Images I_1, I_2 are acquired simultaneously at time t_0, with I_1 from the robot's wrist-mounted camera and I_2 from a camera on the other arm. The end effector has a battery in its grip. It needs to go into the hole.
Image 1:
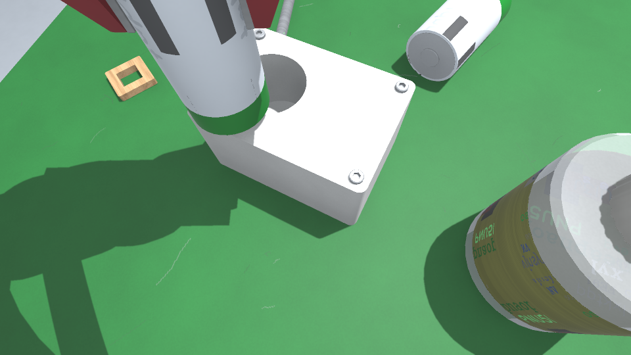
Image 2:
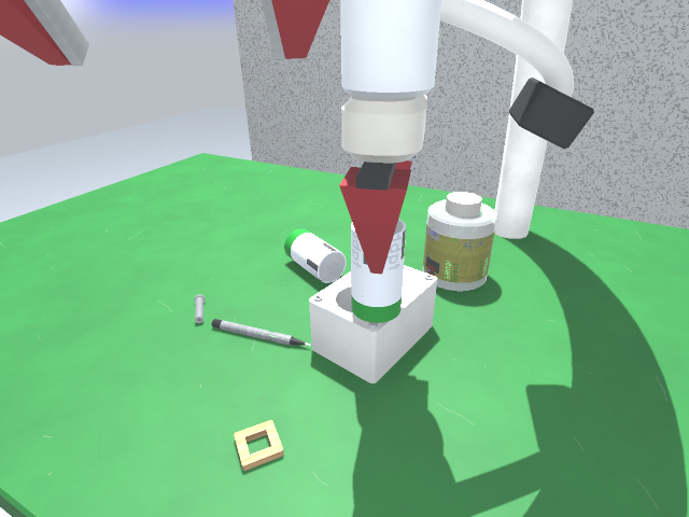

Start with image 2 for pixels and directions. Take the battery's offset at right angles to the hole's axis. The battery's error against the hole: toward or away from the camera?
Toward
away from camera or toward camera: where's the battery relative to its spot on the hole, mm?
toward camera, 16.4 mm
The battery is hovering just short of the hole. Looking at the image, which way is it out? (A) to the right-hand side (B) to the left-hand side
A
